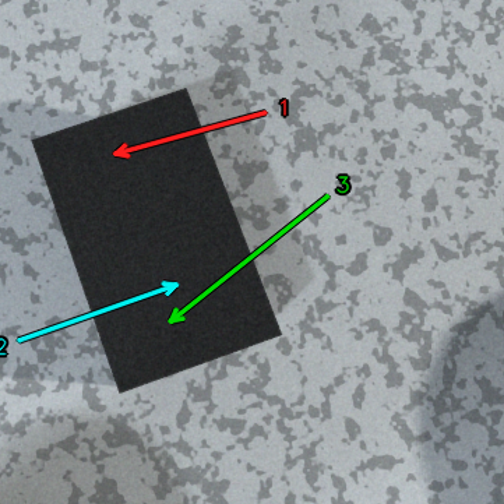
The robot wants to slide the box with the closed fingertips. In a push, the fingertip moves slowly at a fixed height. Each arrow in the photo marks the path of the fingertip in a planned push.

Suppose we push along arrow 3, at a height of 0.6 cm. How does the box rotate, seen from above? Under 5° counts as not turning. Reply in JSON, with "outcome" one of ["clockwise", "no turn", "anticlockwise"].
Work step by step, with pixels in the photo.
The push goes from (327, 196) to (171, 321).
In the photo, it goes mostly left.
The center of mass is at (150, 246). Projected to the push's height, it's at (148, 253).
The push's line passes below the center of mass.
Pushing left, below the center of mass, turns it clockwise.
Answer: {"outcome": "clockwise"}
